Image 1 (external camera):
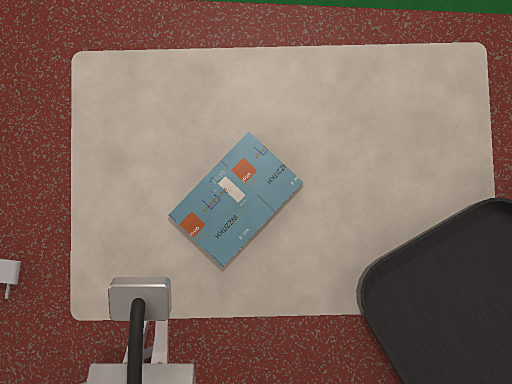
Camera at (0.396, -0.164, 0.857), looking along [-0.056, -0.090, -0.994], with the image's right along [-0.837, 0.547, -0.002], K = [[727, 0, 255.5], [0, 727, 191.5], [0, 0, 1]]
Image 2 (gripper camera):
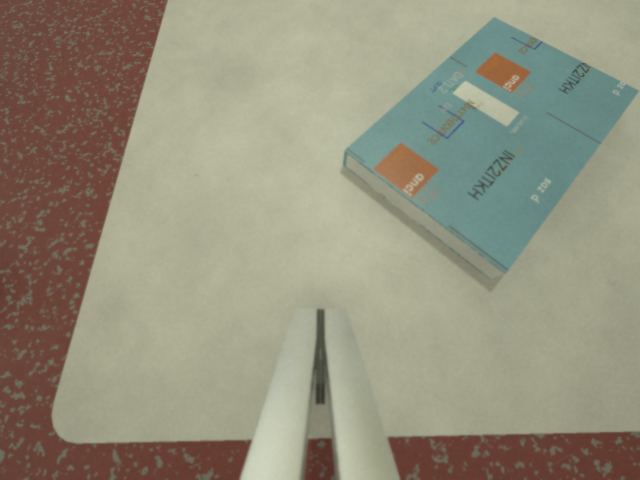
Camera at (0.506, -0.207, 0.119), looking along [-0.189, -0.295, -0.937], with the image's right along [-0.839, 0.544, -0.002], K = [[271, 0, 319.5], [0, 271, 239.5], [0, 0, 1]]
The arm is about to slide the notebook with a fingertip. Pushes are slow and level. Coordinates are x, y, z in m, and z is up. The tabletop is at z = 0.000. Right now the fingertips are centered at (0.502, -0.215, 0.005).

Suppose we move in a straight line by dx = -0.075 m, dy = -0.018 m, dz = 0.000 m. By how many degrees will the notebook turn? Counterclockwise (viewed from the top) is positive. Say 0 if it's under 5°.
0

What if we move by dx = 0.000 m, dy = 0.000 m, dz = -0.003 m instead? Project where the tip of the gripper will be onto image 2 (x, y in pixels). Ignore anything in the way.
(320, 318)
